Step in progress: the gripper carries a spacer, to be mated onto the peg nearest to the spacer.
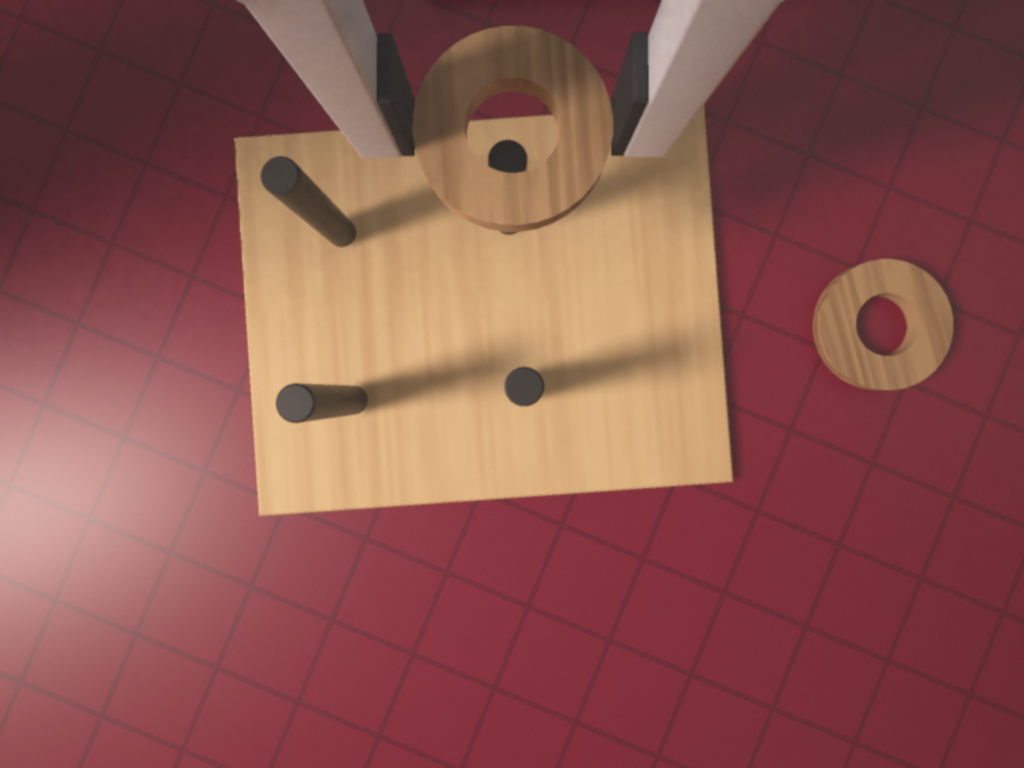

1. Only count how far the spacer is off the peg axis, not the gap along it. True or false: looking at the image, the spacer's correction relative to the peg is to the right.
False
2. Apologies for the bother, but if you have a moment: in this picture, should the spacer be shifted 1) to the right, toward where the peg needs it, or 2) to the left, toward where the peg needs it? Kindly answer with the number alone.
2
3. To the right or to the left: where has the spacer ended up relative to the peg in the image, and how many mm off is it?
To the right, 1.0 mm
